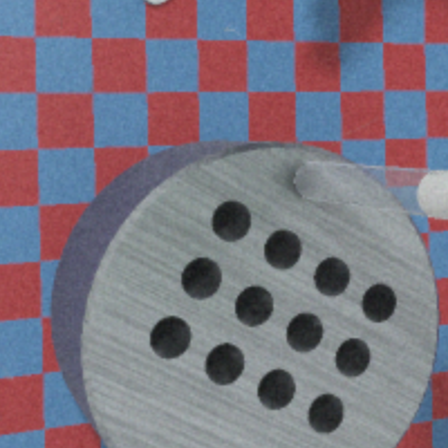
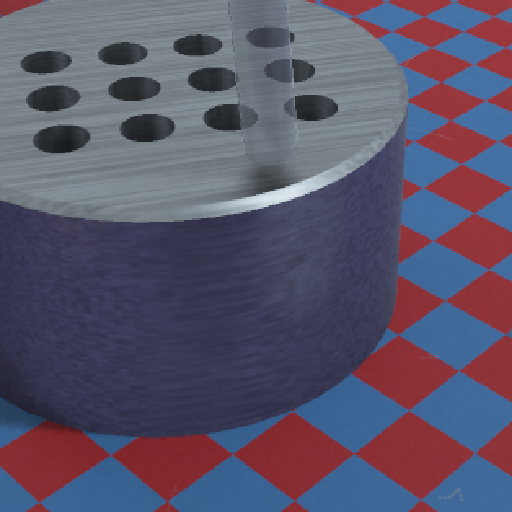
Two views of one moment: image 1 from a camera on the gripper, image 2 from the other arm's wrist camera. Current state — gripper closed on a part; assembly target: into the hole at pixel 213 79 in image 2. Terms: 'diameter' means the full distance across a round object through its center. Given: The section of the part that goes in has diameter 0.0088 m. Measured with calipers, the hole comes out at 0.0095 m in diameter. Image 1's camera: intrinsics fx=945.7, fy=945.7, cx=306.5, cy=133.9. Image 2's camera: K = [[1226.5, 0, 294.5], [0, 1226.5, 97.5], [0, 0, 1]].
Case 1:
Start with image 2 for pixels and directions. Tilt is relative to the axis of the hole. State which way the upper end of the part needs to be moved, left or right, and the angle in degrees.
Right, 4 degrees

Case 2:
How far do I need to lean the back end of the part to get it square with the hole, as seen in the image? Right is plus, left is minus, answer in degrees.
4°

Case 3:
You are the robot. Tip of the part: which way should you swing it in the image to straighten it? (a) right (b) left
b

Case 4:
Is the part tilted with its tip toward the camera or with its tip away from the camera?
It's tilted 3° with its tip away from the camera.

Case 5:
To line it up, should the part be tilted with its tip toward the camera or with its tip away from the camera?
Tilt it 3° with its tip toward the camera.

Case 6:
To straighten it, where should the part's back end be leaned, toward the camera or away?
It should be leaned away from the camera.

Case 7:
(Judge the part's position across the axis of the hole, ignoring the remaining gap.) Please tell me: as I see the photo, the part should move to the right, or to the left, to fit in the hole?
To the left

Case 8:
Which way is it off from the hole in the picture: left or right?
Right

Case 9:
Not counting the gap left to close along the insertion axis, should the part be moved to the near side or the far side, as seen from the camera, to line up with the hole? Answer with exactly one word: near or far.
far

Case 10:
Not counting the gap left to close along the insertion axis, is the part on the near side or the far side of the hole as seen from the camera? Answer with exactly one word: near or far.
near
